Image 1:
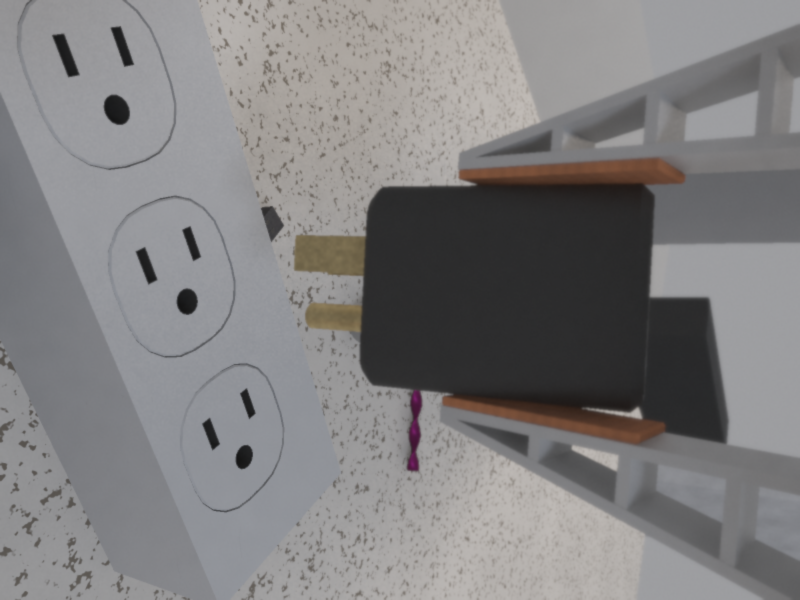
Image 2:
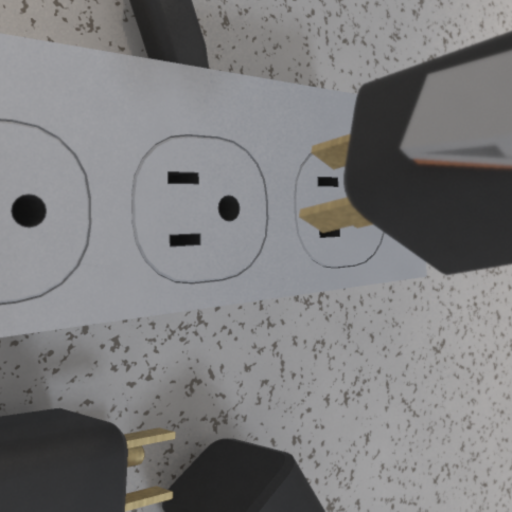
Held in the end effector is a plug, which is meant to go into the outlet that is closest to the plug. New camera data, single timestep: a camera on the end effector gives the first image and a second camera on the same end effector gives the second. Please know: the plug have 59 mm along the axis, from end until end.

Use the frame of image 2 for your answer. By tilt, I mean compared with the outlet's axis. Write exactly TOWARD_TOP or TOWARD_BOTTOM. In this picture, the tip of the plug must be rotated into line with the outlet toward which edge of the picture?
TOWARD_TOP

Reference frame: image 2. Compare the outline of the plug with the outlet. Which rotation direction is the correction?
Counterclockwise

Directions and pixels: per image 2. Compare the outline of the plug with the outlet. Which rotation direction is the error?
Clockwise

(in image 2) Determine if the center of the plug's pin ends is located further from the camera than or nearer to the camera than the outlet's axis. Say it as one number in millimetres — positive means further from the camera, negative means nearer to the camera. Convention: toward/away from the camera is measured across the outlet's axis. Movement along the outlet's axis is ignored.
+1.5

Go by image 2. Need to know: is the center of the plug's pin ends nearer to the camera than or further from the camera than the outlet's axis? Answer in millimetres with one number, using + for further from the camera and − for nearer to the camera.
+1.5

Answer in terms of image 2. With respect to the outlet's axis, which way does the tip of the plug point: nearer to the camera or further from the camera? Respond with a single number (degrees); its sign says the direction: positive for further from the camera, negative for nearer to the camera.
-7

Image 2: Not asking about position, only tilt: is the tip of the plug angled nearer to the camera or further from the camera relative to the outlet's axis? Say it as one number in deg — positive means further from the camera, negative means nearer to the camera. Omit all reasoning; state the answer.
-7

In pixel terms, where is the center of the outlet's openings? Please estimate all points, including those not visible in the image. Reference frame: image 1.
(178, 276)

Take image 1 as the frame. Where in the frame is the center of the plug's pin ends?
(311, 283)

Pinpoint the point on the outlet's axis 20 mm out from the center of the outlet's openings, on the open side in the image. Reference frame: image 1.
(246, 275)

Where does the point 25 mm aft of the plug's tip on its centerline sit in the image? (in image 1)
(440, 289)

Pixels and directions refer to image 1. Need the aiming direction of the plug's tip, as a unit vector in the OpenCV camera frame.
[-0.93, -0.05, 0.36]

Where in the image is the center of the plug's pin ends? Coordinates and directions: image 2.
(334, 202)

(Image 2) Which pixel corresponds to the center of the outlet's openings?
(205, 208)

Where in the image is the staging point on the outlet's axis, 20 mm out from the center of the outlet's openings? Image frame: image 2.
(268, 203)

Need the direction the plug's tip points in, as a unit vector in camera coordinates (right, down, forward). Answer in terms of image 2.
[-0.83, 0.20, 0.52]

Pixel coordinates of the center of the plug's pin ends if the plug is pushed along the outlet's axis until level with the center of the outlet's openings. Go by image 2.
(212, 210)

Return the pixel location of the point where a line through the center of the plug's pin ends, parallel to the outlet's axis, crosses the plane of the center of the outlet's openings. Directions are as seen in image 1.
(179, 284)

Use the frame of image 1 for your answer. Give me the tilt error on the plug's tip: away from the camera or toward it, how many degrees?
Toward the camera, 10°

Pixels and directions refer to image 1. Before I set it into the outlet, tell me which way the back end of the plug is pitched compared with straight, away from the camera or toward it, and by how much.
Away from the camera by 10°

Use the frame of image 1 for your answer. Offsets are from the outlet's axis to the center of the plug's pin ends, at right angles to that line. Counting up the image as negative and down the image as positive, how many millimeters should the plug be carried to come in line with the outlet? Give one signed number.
-1.6 mm

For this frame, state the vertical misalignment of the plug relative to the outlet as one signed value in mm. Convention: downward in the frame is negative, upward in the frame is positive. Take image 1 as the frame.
-1.6 mm
